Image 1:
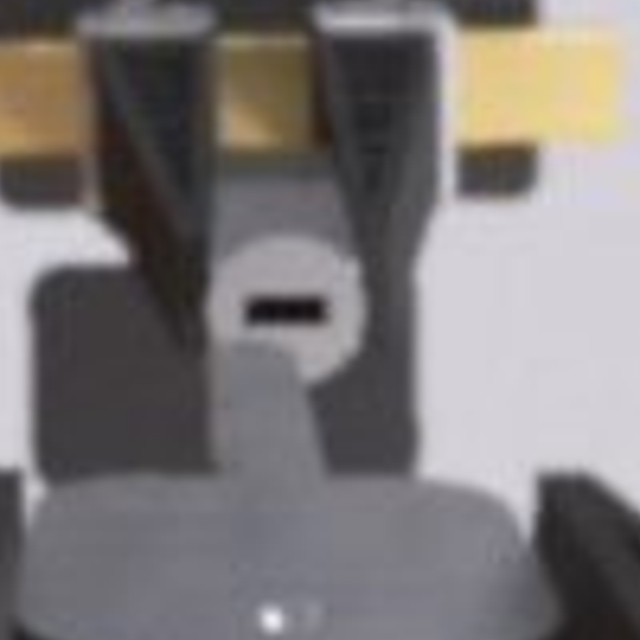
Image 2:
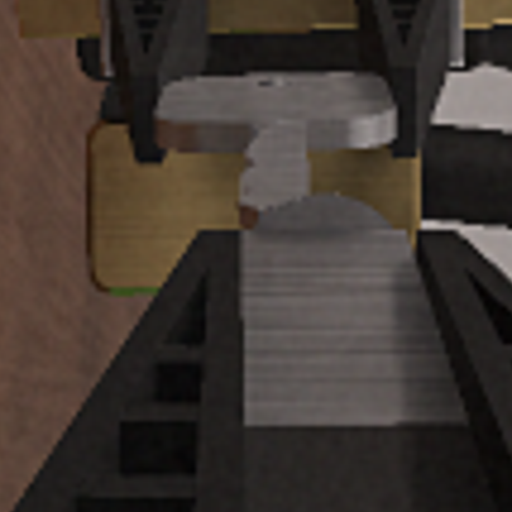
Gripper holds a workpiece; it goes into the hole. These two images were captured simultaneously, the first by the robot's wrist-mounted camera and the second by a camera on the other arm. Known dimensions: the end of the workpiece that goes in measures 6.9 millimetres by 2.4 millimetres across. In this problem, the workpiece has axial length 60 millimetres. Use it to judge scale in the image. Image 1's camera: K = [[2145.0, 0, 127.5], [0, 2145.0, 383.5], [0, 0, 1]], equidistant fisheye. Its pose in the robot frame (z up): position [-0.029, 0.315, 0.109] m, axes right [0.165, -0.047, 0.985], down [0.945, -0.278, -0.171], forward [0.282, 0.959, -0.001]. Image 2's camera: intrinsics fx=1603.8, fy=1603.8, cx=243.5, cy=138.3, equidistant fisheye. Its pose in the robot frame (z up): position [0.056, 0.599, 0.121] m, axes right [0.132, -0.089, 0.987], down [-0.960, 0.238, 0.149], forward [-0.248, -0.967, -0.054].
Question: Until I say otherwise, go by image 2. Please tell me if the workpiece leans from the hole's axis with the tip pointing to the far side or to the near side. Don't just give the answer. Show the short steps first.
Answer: Tip at [270, 222]
50 mm back along its center line: [275, 104]
If it were straight, that would be at [261, 94]
The difference has a component of 12.0 px to the far side
At about 8.26 px/mm, that's 12.0 / 8.26 = 1.5 mm
Its back end leans asin(1.5 / 50) = 2° that way, so its tip points to the near side
=> near side
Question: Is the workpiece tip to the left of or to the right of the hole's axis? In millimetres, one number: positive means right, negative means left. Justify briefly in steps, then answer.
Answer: Tip at [270, 222], hole at [322, 276]
Gap along the axis ≈ 21.5 mm
Pushed straight in, it lands at [276, 308]
Its miss has a component of 49.4 px left
Scale that way ≈ 13.4 px/mm
Offset = 49.4 / 13.4 = 3.7 mm
=> -3.7
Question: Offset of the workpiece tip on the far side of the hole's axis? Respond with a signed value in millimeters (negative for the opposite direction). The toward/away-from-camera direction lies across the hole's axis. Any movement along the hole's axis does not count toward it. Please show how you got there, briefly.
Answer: Tip at [270, 222], hole at [322, 276]
Gap along the axis ≈ 21.5 mm
Pushed straight in, it lands at [276, 308]
Its miss has a component of 26.3 px to the far side
Scale that way ≈ 12.56 px/mm
Offset = 26.3 / 12.56 = 2.1 mm
=> 2.1
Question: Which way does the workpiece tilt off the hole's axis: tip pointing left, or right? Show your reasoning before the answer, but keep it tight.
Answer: Tip at [270, 222]
50 mm back along its center line: [275, 104]
If it were straight, that would be at [261, 94]
The difference has a component of 12.6 px right
At about 8.49 px/mm, that's 12.6 / 8.49 = 1.5 mm
Its back end leans asin(1.5 / 50) = 2° that way, so its tip points left
=> left
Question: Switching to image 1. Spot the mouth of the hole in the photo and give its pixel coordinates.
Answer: [286, 311]
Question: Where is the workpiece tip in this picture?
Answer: [245, 355]
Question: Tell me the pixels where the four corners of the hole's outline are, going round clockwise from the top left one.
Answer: [241, 296], [329, 293], [330, 325], [242, 328]
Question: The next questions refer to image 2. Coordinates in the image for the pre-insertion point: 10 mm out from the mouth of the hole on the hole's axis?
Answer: [316, 235]
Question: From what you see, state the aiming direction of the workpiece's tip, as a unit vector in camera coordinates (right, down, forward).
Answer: [-0.03, 0.23, -0.97]
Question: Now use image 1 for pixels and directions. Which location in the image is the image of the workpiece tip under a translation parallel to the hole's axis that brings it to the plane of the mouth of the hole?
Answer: [244, 282]
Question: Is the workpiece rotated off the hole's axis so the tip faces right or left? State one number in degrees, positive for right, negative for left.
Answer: -2
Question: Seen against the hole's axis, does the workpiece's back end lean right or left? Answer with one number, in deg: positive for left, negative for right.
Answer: -2
